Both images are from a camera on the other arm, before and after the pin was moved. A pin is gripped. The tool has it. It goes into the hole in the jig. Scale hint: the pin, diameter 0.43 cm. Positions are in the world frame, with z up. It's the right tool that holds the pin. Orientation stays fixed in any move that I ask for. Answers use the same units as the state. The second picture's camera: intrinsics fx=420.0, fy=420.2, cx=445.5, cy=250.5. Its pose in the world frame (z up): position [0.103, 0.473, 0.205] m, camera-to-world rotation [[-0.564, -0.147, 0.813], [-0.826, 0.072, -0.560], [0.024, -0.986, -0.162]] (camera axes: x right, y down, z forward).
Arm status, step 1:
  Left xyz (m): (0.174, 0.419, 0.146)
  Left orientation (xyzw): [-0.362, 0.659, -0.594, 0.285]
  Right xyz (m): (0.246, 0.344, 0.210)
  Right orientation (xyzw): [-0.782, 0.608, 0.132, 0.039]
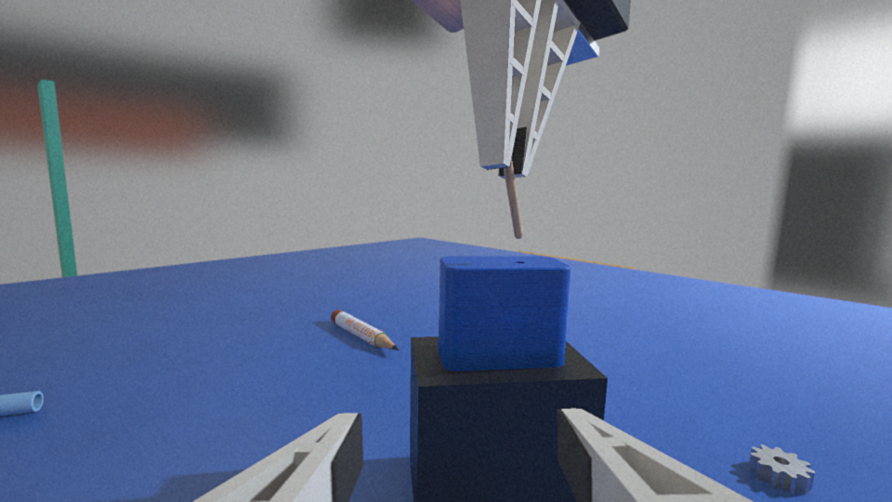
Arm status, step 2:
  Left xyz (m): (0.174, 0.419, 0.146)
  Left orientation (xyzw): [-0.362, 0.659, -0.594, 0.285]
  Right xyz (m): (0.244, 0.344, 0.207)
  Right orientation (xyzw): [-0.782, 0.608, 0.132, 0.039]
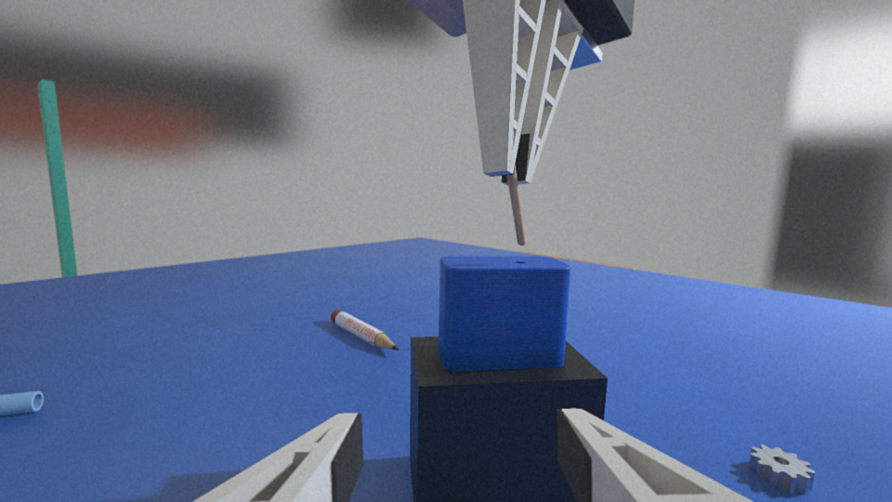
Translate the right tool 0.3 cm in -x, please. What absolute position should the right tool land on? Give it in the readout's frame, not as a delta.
(0.241, 0.344, 0.207)
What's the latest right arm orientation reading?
[-0.782, 0.608, 0.132, 0.039]
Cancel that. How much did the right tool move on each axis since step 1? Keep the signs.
(-0.002, 0.000, -0.003)
